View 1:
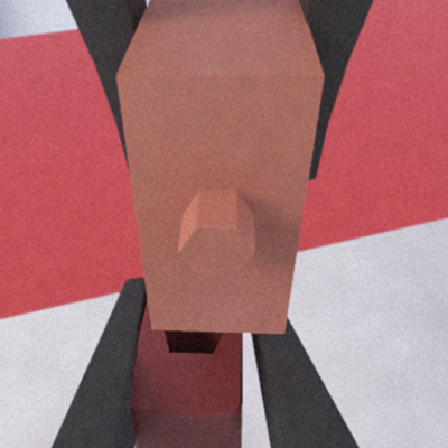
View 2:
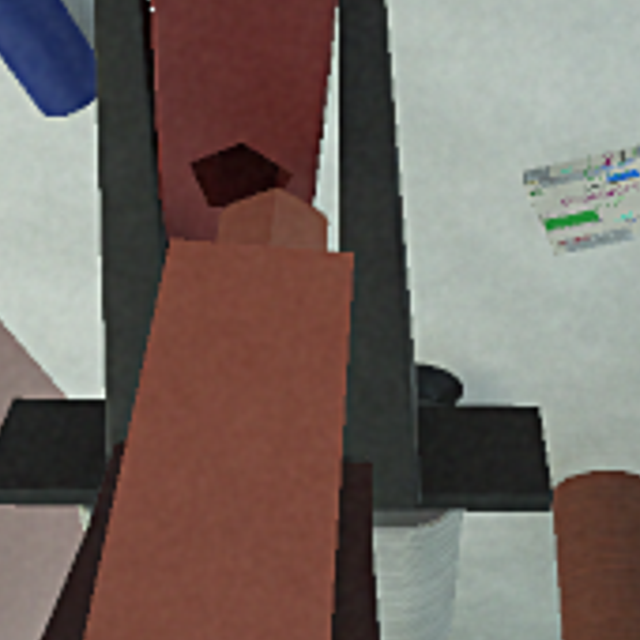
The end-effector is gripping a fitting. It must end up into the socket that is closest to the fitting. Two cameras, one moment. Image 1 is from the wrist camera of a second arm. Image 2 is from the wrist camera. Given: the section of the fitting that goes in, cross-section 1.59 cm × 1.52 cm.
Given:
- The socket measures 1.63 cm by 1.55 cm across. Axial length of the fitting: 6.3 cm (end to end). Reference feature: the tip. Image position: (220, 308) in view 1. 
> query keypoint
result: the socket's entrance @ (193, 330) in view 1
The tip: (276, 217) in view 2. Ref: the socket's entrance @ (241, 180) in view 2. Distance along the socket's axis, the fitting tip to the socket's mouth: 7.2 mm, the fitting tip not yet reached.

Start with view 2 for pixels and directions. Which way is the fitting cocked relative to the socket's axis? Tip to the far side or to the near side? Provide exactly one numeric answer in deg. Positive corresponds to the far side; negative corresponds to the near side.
-4

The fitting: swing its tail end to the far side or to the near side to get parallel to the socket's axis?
near side

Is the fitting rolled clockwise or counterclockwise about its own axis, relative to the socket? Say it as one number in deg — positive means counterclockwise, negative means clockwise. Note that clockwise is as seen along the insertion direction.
1

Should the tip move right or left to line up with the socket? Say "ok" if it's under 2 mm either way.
left

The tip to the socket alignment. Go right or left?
left

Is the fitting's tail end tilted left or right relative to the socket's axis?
right
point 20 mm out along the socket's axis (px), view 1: (188, 266)
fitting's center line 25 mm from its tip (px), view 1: (221, 223)
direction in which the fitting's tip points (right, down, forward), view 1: [0.02, 0.72, 0.69]
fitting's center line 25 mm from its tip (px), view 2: (256, 370)
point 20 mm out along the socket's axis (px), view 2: (218, 284)
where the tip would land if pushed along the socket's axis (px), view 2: (282, 183)
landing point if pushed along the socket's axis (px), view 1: (220, 329)
